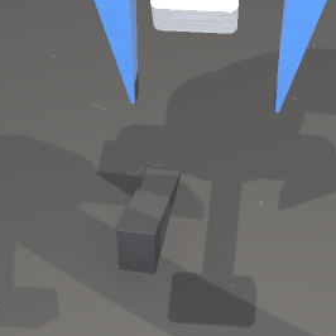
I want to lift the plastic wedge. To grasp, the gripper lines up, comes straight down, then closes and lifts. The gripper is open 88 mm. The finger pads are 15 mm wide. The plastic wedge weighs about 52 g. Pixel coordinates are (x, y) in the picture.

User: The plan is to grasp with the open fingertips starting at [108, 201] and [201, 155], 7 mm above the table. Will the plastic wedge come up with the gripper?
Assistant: No
